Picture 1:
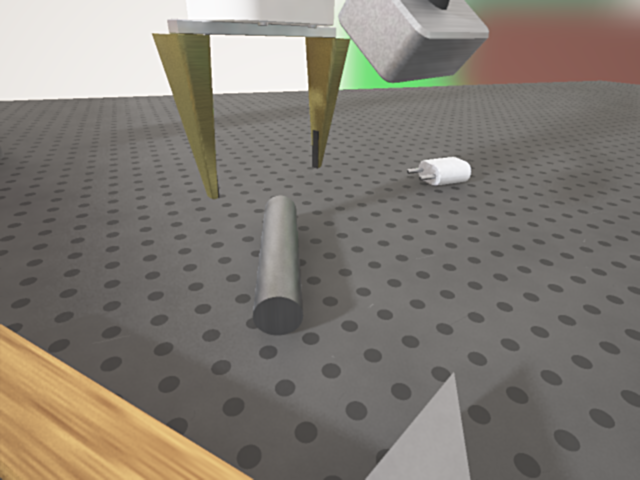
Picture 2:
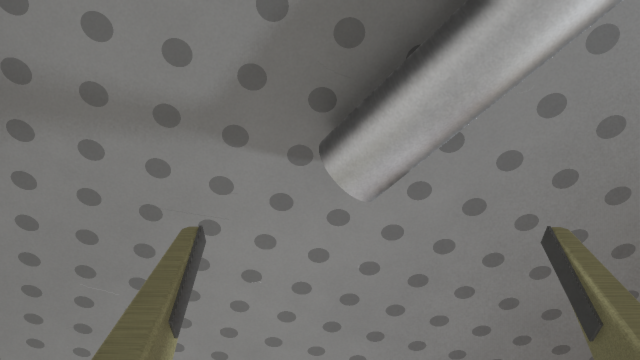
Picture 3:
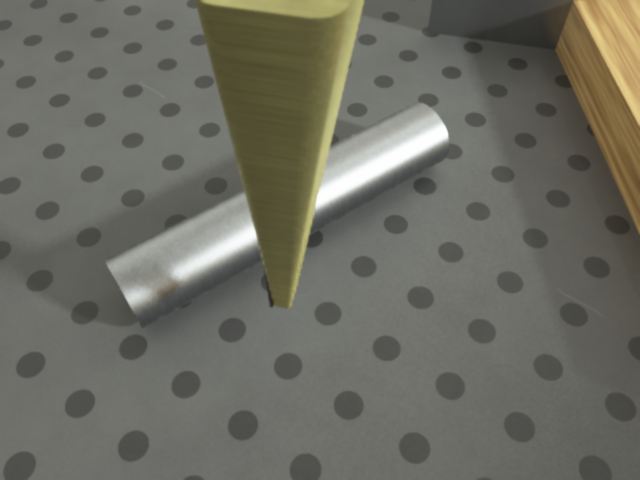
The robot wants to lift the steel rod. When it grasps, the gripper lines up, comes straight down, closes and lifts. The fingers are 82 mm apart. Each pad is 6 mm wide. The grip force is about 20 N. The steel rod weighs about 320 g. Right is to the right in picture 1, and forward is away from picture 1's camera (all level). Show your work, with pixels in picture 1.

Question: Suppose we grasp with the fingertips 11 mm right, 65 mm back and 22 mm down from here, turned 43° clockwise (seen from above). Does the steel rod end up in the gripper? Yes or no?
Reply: Open fingertips: (201, 263) and (354, 261)
Their height above the table: 11 mm
Way in: clear.
The fingers overlap it by 11 mm from their tips.
Width at the pads: 21 mm
Once gripped, the pads press on it head-on.
Weight: about 320 g
Center of mass: (279, 251), 11 mm horizontally from the middle of where it's gripped
The pads can hold that.
Answer: Yes
